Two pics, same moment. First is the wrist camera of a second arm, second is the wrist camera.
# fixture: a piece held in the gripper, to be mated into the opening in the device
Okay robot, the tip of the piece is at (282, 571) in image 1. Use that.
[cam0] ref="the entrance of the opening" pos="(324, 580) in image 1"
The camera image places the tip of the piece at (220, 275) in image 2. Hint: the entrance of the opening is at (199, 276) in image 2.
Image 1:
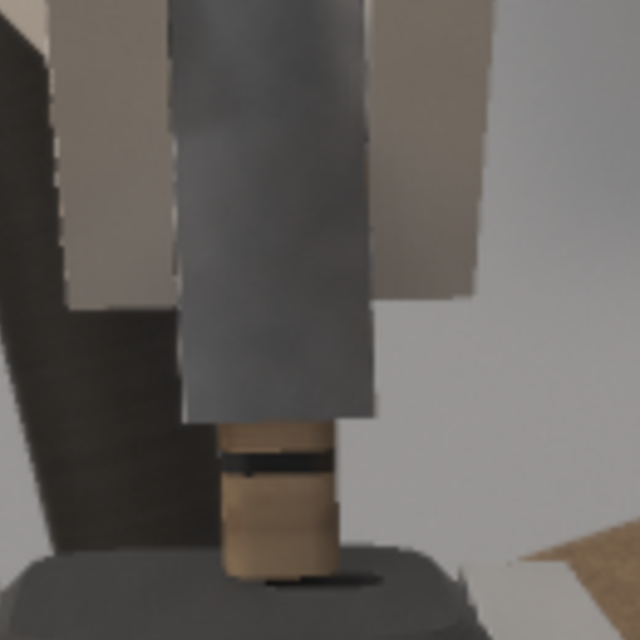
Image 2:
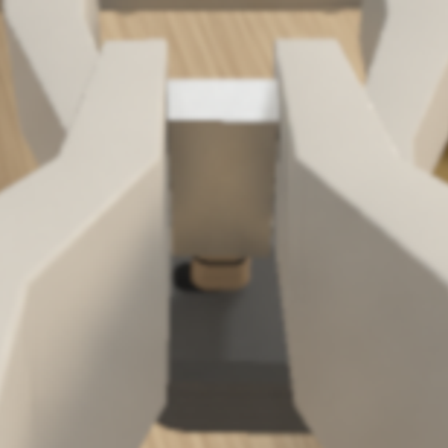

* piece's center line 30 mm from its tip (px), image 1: (264, 30)
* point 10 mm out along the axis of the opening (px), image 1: (319, 402)
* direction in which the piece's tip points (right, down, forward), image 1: [0.04, 1.00, 0.08]
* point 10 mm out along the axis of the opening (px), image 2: (199, 233)
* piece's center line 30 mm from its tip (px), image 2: (222, 127)
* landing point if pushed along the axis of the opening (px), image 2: (220, 278)
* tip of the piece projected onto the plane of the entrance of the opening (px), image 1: (282, 581)

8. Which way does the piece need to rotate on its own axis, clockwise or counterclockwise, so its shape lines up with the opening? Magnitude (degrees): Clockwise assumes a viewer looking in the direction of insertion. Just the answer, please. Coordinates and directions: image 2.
0 degrees

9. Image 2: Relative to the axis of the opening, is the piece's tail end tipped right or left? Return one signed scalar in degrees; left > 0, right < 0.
0

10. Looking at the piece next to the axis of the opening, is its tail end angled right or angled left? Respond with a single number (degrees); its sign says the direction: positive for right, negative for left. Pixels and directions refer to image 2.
0

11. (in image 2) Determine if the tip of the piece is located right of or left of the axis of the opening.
right
